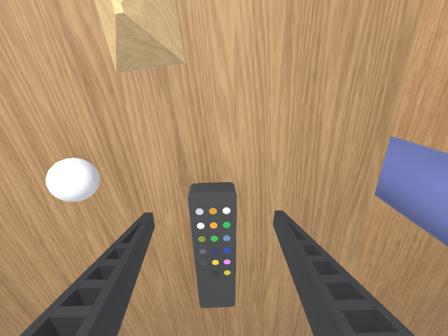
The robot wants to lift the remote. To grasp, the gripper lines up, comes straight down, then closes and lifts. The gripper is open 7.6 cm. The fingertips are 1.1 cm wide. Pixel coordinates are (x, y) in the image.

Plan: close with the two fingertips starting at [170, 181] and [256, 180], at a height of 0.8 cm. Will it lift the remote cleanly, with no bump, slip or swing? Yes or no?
No
